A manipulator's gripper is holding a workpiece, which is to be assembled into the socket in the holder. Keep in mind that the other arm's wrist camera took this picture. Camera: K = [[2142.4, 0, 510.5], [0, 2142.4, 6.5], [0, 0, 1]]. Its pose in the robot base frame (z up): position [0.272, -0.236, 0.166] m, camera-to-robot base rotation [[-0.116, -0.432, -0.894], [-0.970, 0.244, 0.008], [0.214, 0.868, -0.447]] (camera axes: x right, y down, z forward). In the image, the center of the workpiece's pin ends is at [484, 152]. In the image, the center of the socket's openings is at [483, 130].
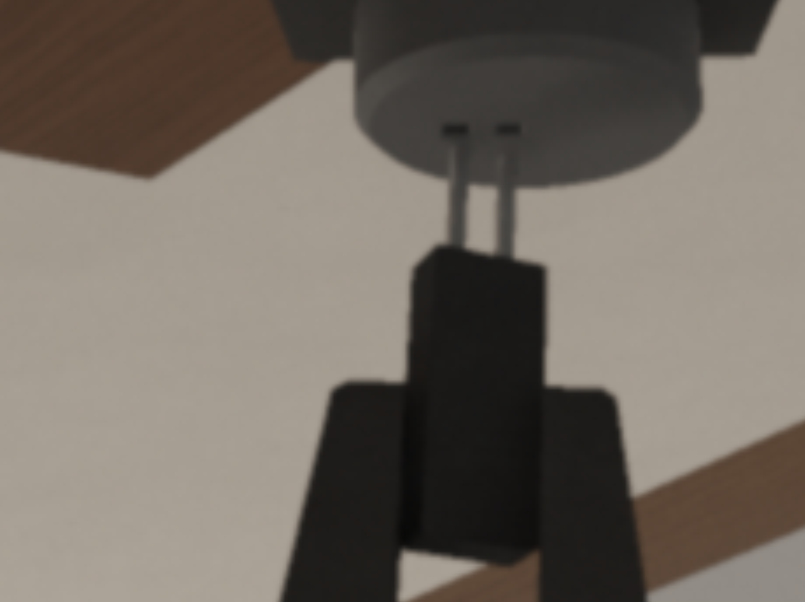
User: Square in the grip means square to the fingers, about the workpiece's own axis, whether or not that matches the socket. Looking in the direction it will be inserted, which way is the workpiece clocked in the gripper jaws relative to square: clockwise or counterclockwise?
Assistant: Clockwise

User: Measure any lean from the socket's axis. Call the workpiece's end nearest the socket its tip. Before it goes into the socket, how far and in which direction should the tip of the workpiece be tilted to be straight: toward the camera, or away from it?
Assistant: 3° toward the camera

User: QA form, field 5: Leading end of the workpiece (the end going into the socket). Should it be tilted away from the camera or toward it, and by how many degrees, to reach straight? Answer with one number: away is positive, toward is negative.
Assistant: -3°

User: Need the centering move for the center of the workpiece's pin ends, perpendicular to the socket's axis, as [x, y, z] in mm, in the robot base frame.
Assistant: [3.0, -0.3, 0.0]

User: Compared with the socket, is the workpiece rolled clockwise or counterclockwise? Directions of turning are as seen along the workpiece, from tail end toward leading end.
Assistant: Clockwise

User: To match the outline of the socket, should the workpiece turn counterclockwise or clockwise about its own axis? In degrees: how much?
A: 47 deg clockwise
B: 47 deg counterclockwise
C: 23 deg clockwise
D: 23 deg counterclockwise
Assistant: D

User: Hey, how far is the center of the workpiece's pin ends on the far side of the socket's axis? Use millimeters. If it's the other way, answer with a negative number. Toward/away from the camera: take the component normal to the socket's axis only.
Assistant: 3.0

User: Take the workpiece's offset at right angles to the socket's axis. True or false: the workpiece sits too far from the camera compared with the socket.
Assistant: True

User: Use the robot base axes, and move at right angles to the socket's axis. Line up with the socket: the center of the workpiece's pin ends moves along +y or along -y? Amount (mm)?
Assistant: -y, 0.3 mm

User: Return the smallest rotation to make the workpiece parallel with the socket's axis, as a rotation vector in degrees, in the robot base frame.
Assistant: [2, -3, 1]

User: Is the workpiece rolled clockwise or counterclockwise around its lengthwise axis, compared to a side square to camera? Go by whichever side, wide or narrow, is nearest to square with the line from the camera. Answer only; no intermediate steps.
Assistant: Clockwise
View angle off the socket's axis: 66 deg
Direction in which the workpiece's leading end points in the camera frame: [0.03, -0.86, 0.51]
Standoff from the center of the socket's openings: 0.3 mm
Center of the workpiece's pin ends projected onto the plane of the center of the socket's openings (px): [484, 148]
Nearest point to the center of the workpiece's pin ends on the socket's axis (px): [483, 134]
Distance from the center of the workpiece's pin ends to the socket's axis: 3.0 mm
